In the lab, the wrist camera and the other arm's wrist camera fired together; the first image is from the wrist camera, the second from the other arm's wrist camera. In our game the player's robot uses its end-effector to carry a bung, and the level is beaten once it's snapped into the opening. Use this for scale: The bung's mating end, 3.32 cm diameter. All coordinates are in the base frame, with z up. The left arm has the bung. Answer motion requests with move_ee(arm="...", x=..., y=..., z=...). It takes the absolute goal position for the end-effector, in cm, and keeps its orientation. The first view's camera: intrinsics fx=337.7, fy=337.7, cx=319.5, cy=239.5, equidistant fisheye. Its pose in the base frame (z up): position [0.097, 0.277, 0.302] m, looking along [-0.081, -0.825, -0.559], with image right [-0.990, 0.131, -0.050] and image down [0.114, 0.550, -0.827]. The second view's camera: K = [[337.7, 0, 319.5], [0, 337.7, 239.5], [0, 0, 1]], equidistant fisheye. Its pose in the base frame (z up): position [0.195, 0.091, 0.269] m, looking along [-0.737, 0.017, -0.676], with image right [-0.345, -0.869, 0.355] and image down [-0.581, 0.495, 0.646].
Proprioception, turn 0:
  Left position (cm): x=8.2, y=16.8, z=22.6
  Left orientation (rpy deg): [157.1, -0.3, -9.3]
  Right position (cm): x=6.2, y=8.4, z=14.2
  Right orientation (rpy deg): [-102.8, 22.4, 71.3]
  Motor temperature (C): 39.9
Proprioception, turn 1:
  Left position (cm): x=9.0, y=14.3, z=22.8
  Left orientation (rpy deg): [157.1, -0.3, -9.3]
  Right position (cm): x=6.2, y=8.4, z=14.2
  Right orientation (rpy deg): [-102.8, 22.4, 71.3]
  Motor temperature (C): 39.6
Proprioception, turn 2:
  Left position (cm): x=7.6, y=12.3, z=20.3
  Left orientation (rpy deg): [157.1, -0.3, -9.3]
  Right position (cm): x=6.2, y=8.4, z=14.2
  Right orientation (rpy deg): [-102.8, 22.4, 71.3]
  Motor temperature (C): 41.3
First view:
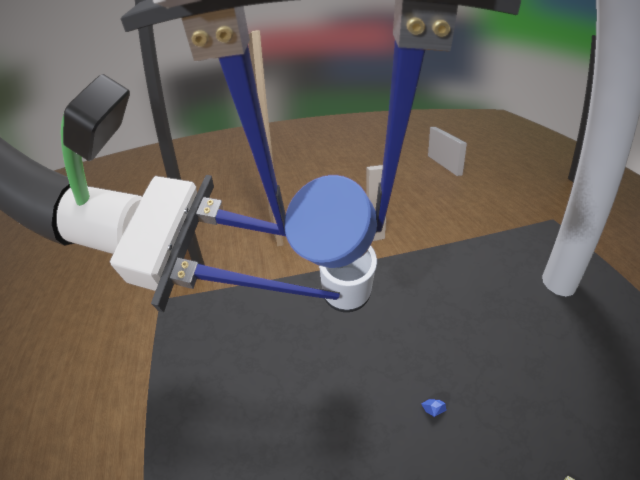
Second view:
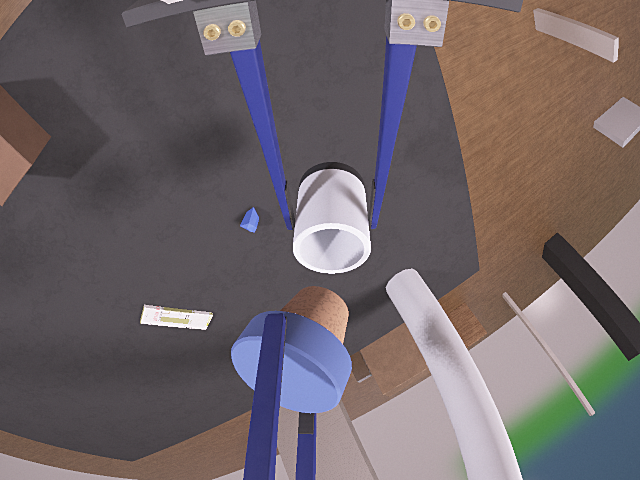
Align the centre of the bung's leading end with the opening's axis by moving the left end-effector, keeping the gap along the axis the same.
move_ee(arm="left", x=7.6, y=11.8, z=20.5)
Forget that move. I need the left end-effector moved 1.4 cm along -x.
move_ee(arm="left", x=6.2, y=12.3, z=20.3)
